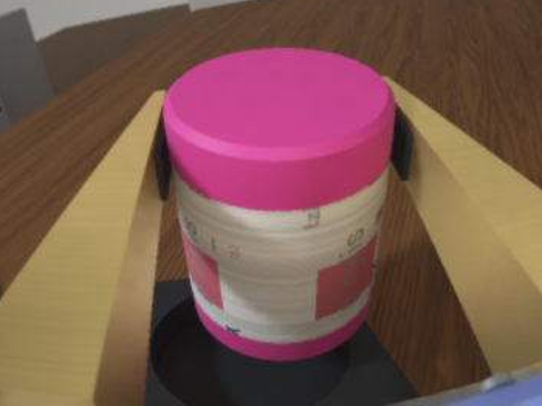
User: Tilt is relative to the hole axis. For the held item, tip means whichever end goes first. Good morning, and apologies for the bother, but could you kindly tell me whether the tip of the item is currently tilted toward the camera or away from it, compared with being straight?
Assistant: Away
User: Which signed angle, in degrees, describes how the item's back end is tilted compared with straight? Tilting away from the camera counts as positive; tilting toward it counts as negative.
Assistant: -9.6°
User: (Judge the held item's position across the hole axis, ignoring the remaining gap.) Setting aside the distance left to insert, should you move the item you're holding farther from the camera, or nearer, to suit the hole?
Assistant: Nearer
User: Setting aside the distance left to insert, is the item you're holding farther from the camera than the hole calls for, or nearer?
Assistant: Farther
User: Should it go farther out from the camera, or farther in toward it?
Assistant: Farther in toward the camera, 11 mm.
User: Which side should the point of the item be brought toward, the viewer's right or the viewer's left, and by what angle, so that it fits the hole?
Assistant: The viewer's left, 2.1°
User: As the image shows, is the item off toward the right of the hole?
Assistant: Yes
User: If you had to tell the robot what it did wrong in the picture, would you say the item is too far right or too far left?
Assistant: I'd say it's too far right.
